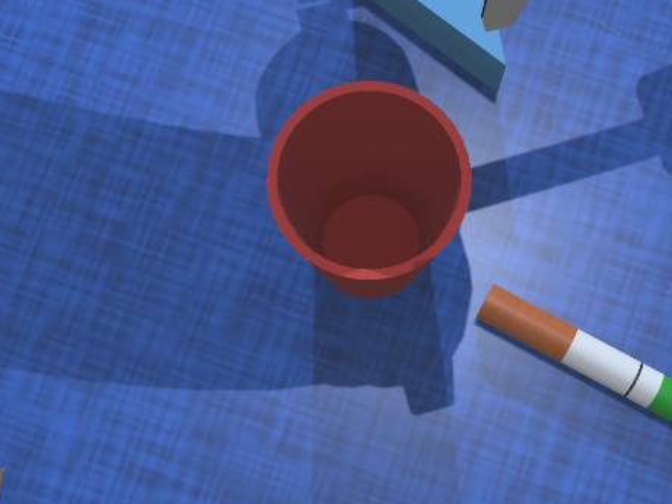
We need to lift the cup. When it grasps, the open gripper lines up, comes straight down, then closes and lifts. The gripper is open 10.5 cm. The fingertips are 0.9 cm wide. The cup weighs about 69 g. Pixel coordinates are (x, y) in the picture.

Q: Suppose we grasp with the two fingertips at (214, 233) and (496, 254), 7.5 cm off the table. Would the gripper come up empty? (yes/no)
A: no
